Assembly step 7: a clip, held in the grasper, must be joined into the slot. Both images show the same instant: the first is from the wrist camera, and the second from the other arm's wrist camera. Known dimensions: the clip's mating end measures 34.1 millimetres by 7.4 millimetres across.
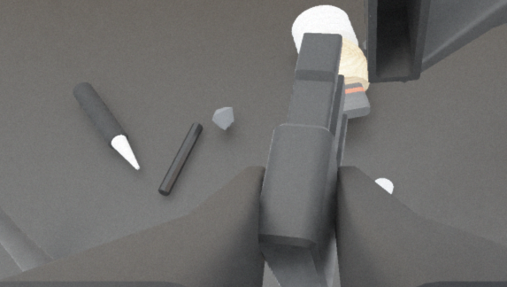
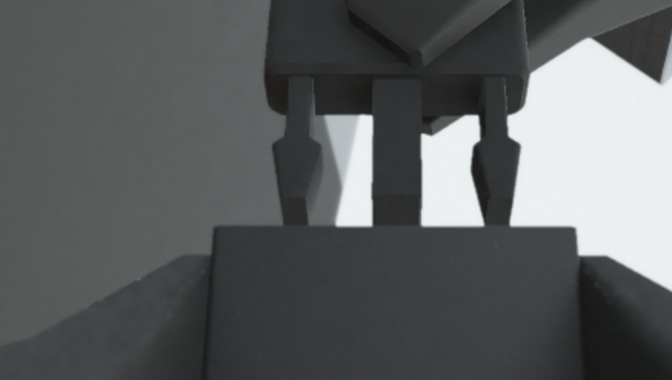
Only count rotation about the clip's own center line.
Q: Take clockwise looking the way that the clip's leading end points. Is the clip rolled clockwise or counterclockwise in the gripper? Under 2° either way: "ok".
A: counterclockwise
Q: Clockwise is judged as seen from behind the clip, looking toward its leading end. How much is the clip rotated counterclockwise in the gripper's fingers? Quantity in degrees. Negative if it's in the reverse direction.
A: 6
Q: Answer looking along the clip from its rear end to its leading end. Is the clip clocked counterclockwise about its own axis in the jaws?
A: yes
